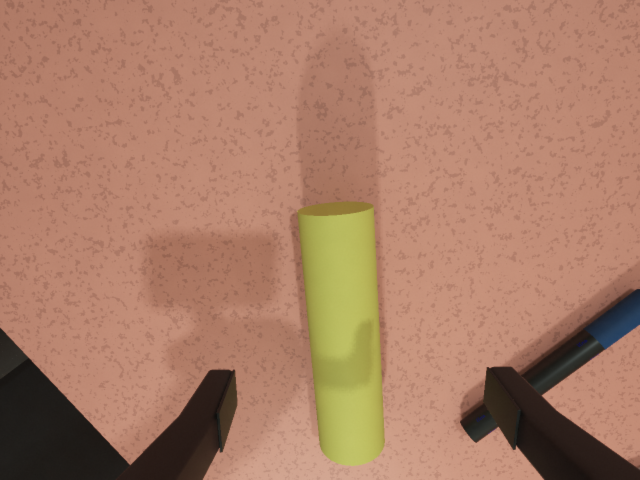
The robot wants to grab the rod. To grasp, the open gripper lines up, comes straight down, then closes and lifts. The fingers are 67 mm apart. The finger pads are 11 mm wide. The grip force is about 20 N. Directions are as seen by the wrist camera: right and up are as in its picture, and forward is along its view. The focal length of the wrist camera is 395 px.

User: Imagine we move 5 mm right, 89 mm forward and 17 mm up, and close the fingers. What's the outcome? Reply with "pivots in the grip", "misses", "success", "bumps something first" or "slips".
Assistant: misses
